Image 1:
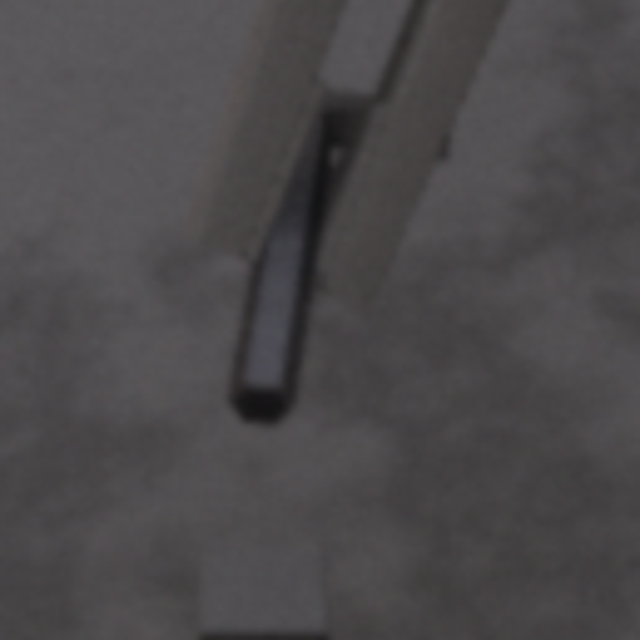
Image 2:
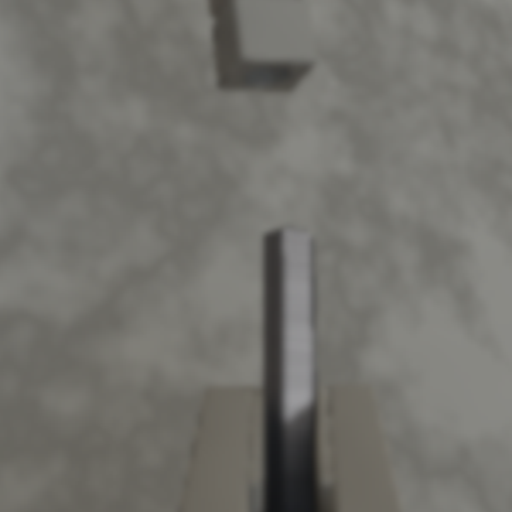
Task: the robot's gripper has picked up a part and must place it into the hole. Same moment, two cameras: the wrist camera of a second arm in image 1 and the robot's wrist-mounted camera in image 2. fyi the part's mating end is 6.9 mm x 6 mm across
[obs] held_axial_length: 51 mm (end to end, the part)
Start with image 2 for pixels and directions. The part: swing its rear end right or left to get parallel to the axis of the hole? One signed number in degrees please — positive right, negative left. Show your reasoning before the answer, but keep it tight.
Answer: Tip at [288, 234]
30 mm back along its center line: [290, 481]
If it were straight, that would be at [321, 480]
The difference has a component of 29.9 px left
At about 8.55 px/mm, that's 29.9 / 8.55 = 3.5 mm
Its rear end leans asin(3.5 / 30) = 7° that way, so its tip points right
=> 7
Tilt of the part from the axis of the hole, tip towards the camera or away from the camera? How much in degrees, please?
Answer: away, 3 deg
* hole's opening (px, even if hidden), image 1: [262, 583]
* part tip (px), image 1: [260, 406]
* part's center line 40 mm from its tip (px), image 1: [303, 154]
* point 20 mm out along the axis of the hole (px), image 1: [261, 420]
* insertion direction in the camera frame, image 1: [0.02, 0.61, -0.79]
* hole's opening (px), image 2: [267, 76]
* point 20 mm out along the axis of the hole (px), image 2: [286, 219]
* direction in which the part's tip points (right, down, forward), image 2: [-0.01, -0.86, 0.51]
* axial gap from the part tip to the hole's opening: 22.0 mm
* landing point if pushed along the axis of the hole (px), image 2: [268, 77]
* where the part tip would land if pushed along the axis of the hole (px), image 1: [261, 584]
